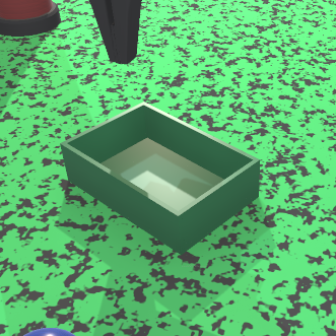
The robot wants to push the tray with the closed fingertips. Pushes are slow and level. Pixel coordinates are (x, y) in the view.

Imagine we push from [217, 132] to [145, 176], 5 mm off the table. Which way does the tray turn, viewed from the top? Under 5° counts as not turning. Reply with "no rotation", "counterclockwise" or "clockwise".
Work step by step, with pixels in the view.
In the view, it goes mostly left.
The center of mass is at [161, 176]. Projected to the push's height, it's at [162, 184].
The push's line passes above the center of mass.
Pushing left, above the center of mass, turns it counterclockwise.
Answer: counterclockwise
